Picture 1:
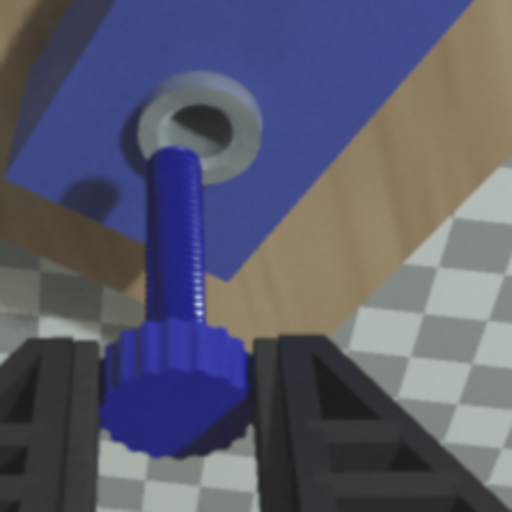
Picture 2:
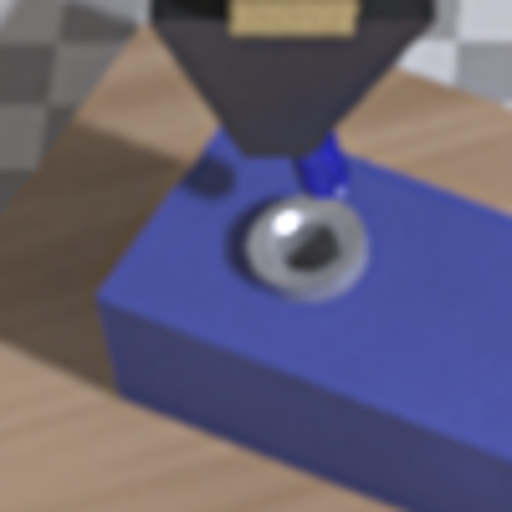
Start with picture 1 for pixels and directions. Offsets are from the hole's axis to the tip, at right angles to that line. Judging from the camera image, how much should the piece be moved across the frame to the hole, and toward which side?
2 mm toward the right

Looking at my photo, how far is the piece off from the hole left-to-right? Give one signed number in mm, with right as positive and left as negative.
-2 mm

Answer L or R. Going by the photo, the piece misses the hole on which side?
L

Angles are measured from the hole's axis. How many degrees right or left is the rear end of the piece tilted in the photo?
5° right.

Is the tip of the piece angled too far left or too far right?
Too far left

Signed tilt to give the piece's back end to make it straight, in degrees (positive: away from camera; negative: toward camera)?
-4°

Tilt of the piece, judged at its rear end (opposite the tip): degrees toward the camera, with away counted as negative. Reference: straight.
-4°

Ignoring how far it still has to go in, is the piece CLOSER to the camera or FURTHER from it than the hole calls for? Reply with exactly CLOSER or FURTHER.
CLOSER

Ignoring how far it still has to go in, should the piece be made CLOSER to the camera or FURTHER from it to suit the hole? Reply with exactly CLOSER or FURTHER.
FURTHER
